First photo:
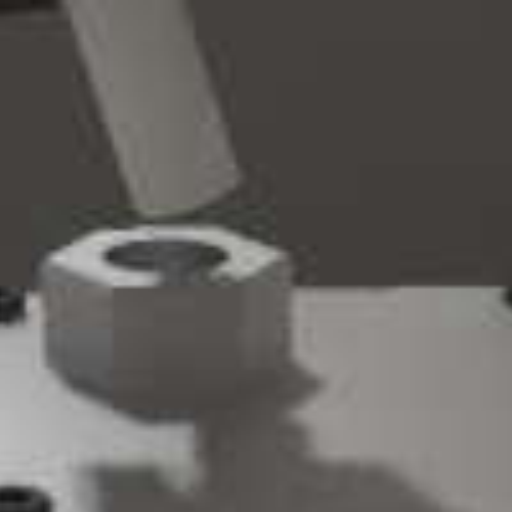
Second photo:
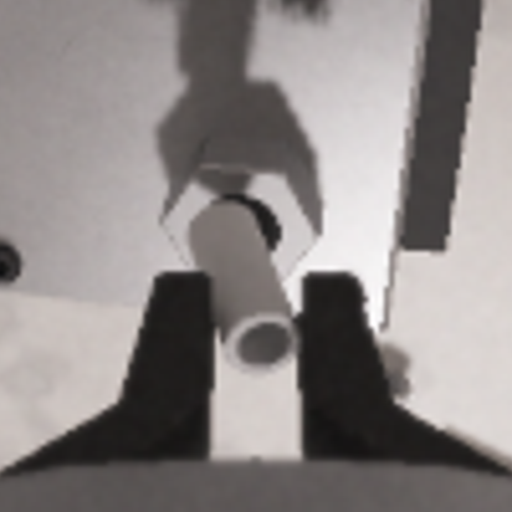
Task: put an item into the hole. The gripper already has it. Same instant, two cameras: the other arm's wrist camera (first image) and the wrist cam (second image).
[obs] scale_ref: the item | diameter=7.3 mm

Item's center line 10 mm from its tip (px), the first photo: (139, 48)
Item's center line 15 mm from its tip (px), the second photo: (253, 318)
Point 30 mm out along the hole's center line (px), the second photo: (201, 416)
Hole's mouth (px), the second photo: (239, 230)
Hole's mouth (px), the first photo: (166, 256)
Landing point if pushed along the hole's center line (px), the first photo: (188, 266)
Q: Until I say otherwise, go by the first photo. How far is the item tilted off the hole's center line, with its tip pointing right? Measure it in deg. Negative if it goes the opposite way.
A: 18
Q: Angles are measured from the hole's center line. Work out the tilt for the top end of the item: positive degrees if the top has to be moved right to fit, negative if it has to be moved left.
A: +18°
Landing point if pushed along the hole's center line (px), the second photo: (227, 207)
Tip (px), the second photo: (222, 232)
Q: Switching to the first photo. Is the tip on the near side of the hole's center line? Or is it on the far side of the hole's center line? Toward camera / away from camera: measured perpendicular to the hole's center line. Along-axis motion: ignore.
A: Near side
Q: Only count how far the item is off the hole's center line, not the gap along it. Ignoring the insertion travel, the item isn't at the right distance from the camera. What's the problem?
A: It's too close to the camera.
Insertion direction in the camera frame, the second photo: [0.10, -0.52, 0.85]
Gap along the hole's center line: 4.9 mm
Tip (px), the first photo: (187, 193)
